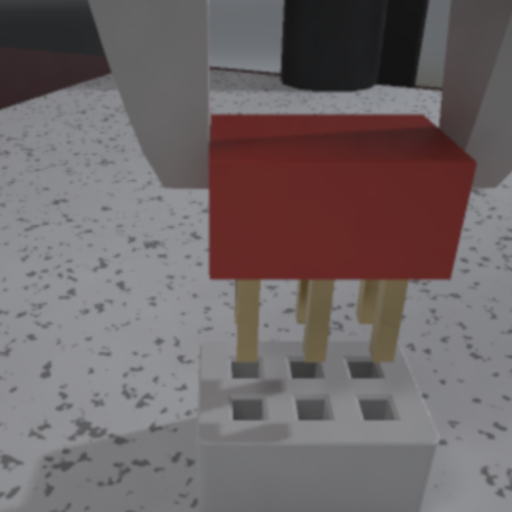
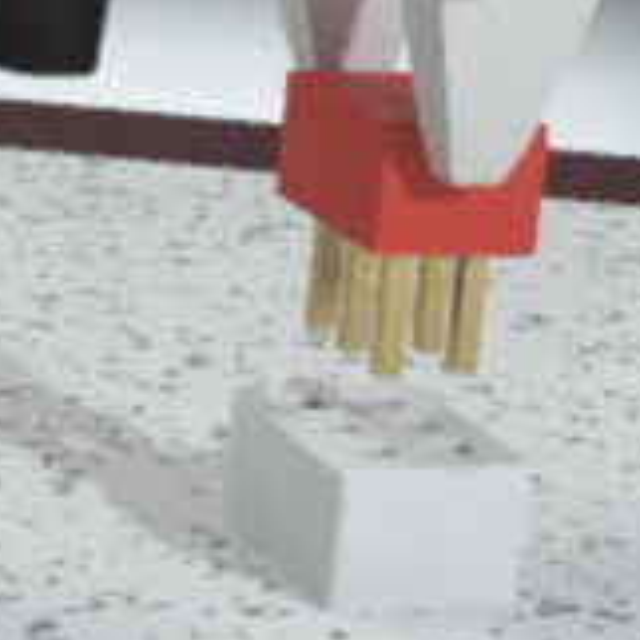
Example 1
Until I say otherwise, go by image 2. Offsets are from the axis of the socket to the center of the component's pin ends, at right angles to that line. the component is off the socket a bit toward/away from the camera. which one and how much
away, 0.9 mm

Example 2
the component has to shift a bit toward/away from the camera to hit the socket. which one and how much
toward, 0.9 mm
